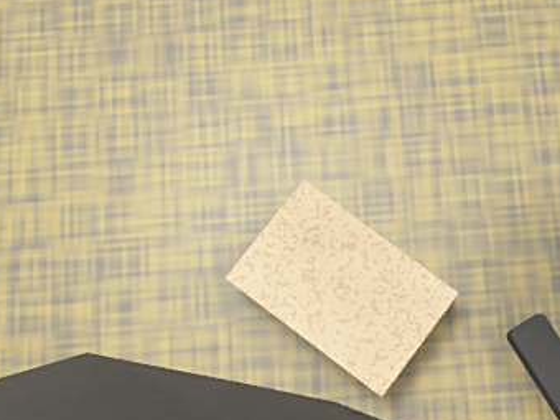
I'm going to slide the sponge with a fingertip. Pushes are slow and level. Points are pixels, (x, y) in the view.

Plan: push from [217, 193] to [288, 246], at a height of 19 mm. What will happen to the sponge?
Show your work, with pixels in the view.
In the view, it goes mostly right.
The center of mass is at [343, 289].
The push's line passes through the center of mass.
Pushing right, through the center of mass, slides it with almost no turn.
Answer: It slides along with almost no turn.
